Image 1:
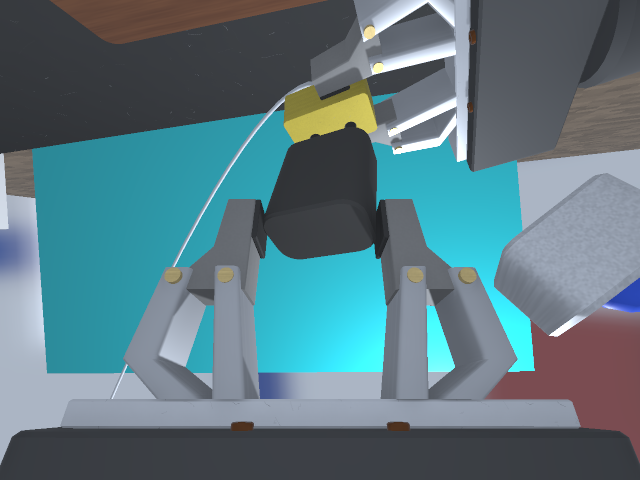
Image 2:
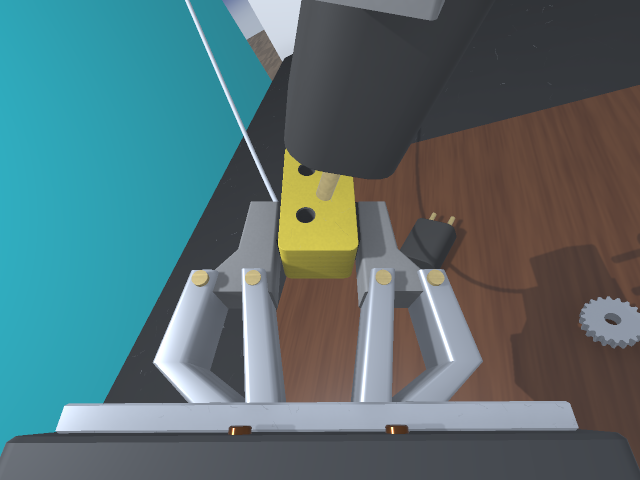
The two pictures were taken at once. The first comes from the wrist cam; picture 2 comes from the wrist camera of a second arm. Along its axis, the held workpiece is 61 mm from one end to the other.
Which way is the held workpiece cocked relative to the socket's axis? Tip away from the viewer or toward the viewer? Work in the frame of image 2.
toward
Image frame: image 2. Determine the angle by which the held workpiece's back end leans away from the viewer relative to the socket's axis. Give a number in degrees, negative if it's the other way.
+4
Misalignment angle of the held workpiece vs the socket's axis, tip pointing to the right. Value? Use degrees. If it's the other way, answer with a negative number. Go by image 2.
-14
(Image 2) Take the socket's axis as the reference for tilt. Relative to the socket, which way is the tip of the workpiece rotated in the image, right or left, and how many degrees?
Left, 14 degrees
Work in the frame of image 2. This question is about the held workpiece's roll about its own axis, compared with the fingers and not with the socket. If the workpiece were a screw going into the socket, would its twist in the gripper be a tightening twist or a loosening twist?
It would be a loosening twist of 22 degrees.
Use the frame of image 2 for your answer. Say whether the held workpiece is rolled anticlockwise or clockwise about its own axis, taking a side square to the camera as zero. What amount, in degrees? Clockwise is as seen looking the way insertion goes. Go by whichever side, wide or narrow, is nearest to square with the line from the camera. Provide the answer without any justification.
anticlockwise, 14°
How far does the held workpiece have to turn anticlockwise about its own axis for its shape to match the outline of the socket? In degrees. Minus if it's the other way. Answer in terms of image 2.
0
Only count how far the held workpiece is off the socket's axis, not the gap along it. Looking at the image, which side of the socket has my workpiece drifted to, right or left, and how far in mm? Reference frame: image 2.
Right, 5.1 mm
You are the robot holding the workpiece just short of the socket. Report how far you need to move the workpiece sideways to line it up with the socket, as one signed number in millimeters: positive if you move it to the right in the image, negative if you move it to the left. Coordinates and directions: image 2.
-5.1 mm
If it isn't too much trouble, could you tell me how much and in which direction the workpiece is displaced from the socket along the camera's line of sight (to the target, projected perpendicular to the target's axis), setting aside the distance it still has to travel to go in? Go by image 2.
2.6 mm toward the camera
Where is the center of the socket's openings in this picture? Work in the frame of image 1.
(332, 132)
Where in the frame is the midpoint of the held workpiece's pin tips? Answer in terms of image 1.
(335, 140)
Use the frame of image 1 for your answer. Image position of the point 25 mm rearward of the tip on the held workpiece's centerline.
(329, 172)
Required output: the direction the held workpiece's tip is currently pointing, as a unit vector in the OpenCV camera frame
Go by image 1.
[0.13, -0.76, 0.64]
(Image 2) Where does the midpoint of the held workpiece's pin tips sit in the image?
(322, 171)
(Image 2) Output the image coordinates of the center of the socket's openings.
(306, 191)
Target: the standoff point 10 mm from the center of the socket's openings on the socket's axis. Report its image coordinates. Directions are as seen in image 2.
(305, 169)
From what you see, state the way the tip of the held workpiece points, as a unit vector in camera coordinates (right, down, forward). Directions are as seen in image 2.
[-0.24, 0.56, 0.80]
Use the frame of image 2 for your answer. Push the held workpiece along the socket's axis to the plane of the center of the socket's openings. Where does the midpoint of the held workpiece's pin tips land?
(322, 197)
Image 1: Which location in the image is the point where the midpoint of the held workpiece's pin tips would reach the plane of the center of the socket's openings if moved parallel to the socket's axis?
(333, 123)
